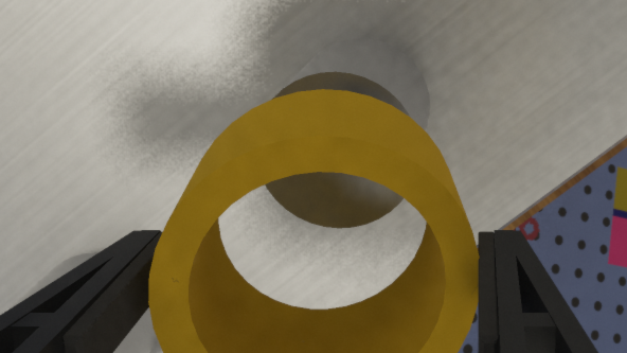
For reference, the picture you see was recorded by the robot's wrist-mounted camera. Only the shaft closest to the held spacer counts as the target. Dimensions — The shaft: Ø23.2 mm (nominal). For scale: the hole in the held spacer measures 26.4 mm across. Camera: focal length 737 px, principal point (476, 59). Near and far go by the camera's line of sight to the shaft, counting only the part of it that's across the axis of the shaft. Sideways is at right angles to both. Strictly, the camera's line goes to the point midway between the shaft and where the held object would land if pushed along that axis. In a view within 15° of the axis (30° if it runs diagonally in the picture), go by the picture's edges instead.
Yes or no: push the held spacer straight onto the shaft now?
No. Swing the held spacer's tail end 9 deg to the left and 5 deg further from the camera, pivoting on its leading end. Shift the held spacer 2.5 mm to the left and 4.6 mm nearer to the camera. Then guide it straight on.
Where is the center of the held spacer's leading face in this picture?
(325, 216)
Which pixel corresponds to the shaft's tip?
(337, 151)
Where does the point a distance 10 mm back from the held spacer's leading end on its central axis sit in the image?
(323, 252)
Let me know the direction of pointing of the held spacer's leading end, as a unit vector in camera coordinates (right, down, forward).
[-0.17, -0.22, 0.96]
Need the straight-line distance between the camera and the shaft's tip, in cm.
10.6 cm
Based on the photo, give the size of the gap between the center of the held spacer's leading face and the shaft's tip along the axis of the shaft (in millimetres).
9.7
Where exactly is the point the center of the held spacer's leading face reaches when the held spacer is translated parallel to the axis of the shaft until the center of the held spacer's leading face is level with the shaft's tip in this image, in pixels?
(339, 187)
